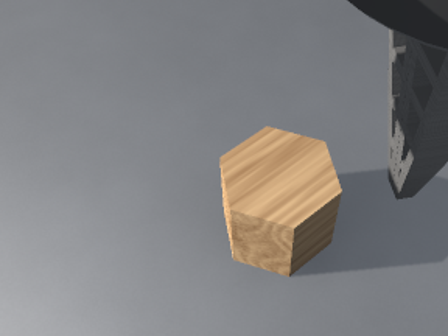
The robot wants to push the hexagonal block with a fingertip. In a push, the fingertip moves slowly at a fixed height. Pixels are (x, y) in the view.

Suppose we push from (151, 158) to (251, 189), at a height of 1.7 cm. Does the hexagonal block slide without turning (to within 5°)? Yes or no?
Yes
